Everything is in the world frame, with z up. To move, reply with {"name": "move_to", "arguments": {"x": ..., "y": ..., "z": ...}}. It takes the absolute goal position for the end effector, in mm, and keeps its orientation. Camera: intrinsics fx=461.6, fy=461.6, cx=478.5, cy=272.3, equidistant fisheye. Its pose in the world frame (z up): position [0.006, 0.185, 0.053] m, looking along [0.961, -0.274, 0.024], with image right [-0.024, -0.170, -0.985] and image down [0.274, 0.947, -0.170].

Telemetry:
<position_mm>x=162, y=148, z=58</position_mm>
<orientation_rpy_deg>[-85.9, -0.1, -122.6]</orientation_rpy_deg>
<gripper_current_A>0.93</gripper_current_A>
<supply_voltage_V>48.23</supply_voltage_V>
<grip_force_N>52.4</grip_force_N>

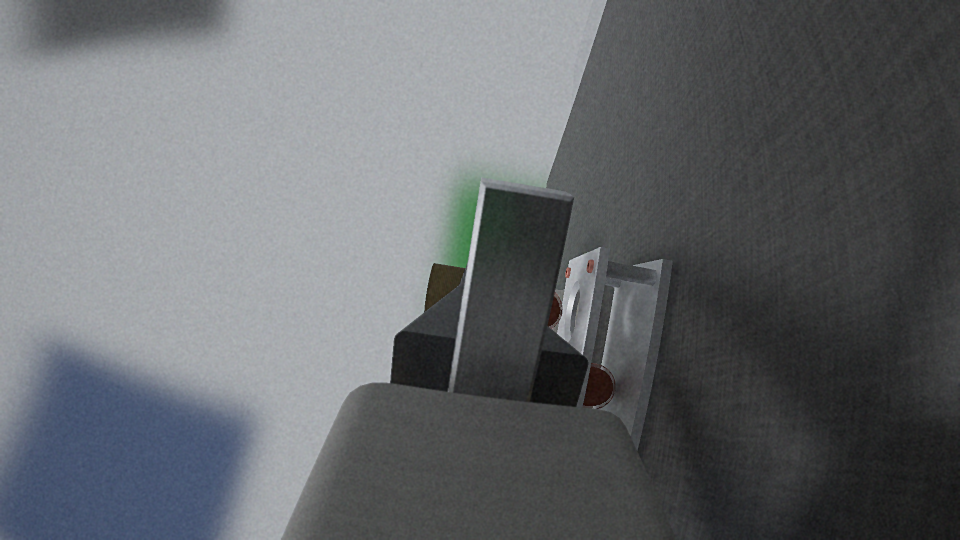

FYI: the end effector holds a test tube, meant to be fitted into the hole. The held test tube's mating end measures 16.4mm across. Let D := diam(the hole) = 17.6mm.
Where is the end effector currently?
x=162, y=148, z=58
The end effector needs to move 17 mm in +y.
{"name": "move_to", "arguments": {"x": 162, "y": 165, "z": 58}}
